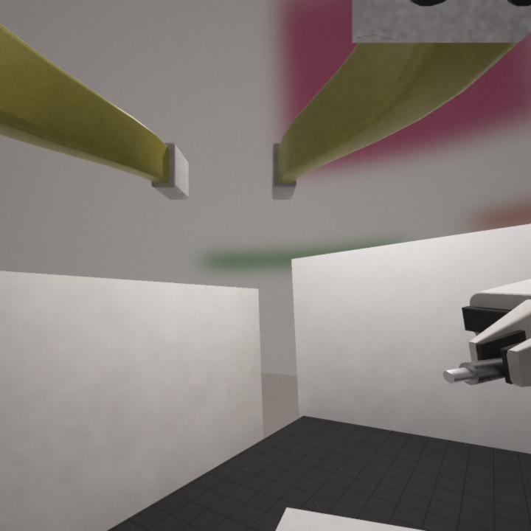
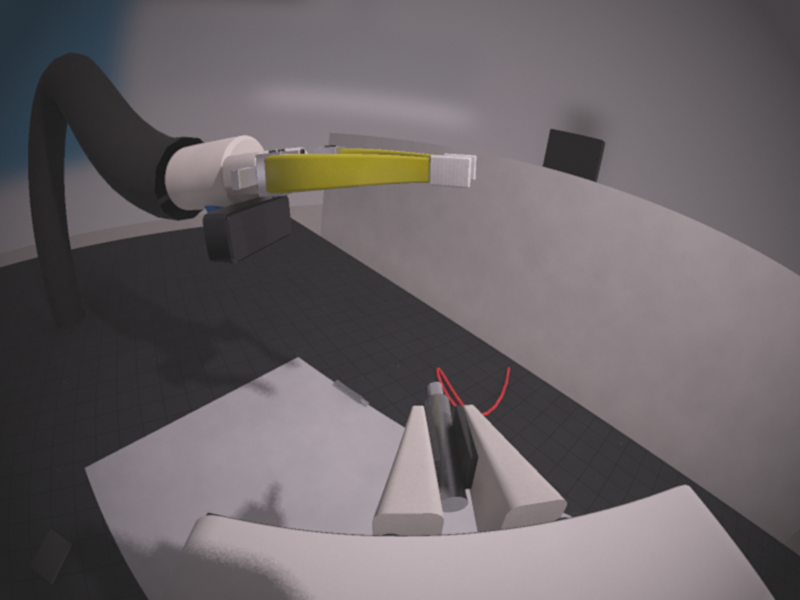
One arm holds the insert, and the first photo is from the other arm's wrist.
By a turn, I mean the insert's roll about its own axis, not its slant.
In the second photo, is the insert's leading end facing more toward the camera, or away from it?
away

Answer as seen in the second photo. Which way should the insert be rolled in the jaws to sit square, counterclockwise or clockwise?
clockwise
